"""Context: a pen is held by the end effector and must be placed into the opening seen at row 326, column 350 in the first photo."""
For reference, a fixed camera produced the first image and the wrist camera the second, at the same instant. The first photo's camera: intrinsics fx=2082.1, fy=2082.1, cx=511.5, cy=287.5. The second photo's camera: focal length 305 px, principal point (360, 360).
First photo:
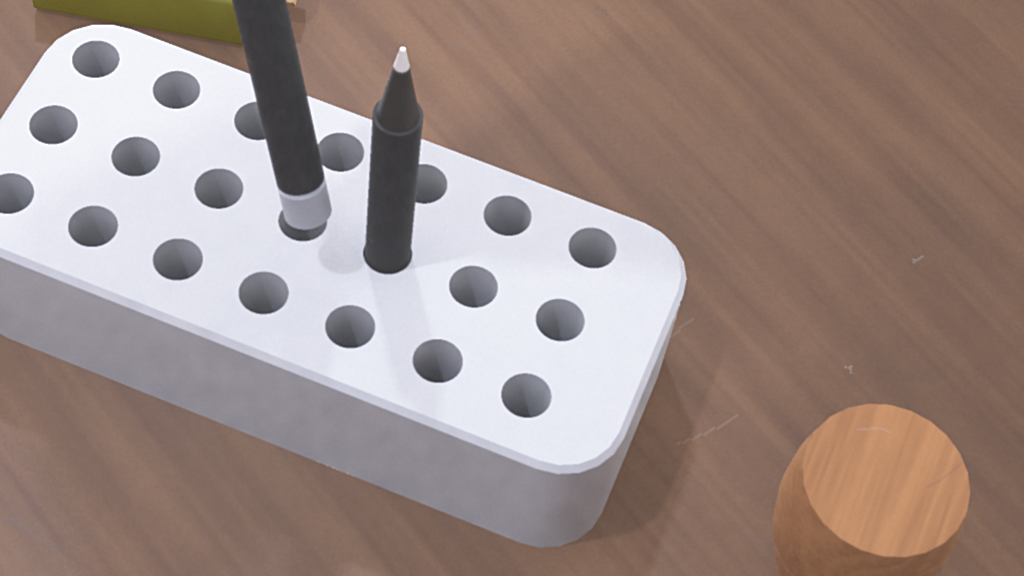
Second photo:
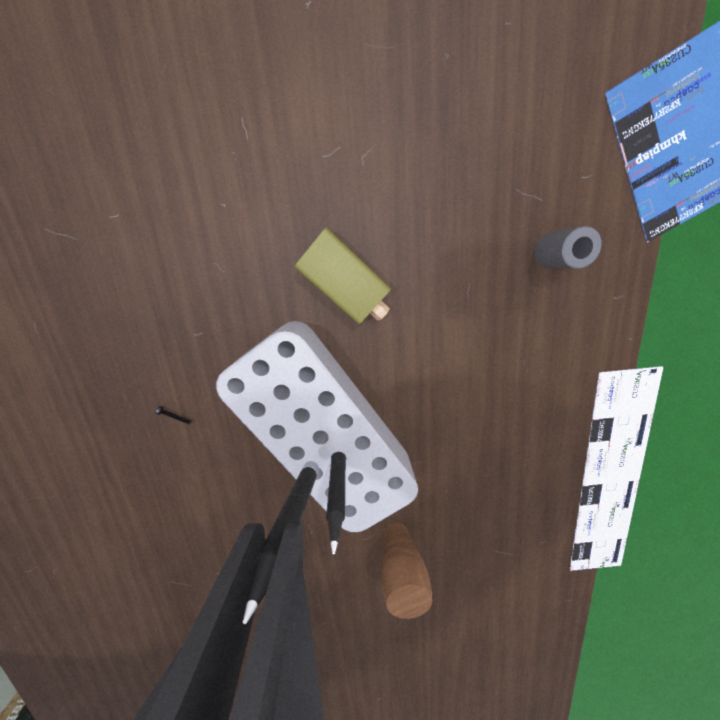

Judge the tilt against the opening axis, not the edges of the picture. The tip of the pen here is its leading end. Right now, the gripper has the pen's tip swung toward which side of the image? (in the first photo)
Right

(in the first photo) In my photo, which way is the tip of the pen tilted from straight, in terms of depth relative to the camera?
Toward the camera

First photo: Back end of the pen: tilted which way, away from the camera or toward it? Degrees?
Away from the camera, 12.3°

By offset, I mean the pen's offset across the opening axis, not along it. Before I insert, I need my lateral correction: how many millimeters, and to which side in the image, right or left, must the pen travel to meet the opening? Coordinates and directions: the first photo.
7.9 mm, right

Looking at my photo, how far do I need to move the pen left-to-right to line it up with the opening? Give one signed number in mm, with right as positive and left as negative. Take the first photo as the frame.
+7.9 mm

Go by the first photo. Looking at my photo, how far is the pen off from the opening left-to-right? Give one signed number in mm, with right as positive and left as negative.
-7.9 mm

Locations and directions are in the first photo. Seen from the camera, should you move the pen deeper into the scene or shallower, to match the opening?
Shallower
